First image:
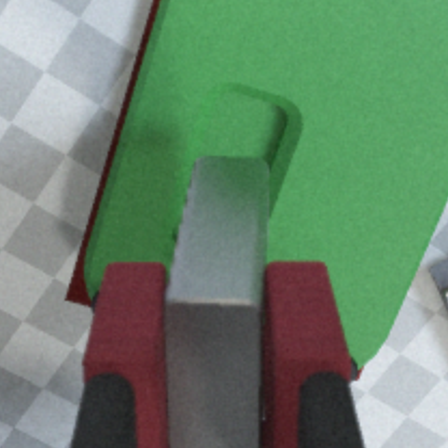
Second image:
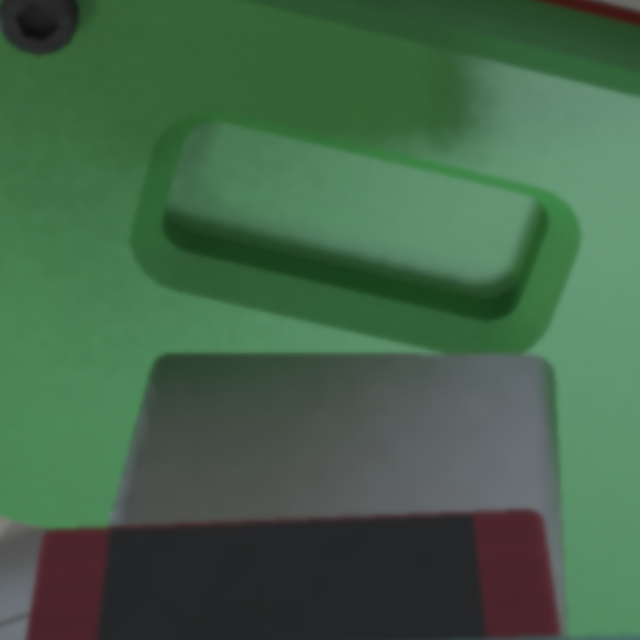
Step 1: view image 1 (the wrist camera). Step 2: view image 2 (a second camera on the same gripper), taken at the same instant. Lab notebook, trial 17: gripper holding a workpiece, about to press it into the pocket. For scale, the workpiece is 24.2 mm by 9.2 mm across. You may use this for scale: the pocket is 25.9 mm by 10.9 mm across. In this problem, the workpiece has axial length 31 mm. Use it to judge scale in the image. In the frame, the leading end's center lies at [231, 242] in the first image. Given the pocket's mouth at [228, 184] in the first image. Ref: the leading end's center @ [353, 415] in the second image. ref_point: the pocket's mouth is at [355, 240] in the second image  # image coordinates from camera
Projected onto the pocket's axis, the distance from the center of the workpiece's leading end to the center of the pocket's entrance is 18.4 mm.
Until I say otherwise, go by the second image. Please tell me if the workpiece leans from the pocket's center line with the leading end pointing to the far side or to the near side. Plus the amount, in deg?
4 degrees to the far side
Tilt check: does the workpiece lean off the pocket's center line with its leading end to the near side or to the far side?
far side
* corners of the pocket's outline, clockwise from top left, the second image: [189, 130], [561, 218], [512, 344], [152, 261]
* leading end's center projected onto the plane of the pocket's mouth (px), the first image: [229, 185]
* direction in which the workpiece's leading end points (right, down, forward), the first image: [0.08, -0.40, 0.92]
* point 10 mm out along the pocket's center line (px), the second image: [355, 329]
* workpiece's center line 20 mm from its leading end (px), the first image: [220, 339]
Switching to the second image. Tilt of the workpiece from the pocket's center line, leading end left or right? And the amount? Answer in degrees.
4 degrees right
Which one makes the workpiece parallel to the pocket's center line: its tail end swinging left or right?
right
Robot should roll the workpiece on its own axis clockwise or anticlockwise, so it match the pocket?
clockwise
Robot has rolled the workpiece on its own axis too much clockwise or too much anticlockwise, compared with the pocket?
anticlockwise
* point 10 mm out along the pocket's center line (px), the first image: [229, 213]
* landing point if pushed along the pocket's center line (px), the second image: [353, 241]
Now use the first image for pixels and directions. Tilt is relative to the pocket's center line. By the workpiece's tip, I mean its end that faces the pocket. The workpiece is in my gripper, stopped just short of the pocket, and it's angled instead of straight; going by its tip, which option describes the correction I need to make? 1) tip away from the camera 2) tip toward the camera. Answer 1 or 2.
1
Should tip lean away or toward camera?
away
